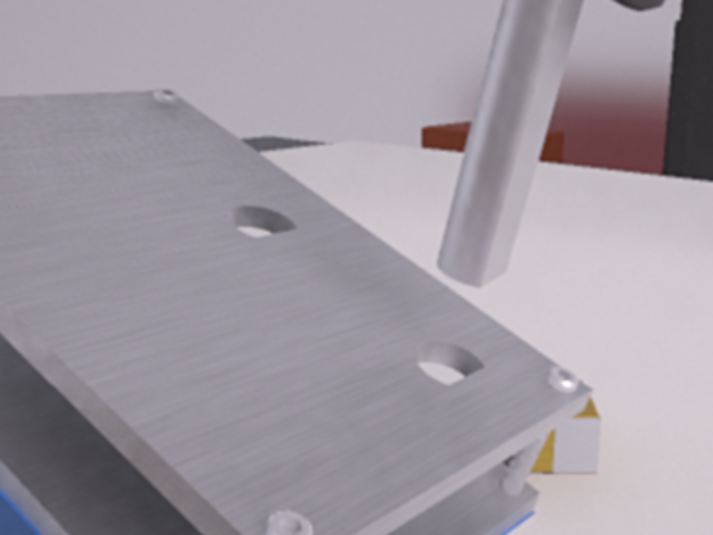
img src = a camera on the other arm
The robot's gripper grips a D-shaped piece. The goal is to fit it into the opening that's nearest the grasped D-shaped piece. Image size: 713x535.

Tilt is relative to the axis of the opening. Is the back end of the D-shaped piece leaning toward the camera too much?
No

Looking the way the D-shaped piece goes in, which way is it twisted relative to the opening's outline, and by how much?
Counterclockwise, 10°

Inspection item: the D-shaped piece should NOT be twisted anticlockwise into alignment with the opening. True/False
True

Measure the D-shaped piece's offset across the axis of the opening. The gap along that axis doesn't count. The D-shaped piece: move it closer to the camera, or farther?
Closer

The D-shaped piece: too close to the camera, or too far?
Too far

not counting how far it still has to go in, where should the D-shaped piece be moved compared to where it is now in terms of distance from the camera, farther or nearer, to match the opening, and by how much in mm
nearer, 1.8 mm

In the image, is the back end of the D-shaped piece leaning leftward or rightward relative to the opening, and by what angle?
Leftward, 6°

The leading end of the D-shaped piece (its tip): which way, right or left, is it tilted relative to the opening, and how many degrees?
Right, 6°

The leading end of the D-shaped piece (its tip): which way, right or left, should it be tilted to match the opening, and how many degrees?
Left, 6°

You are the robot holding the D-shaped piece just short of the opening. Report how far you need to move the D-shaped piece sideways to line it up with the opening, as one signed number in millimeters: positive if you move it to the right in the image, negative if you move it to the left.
+2.6 mm
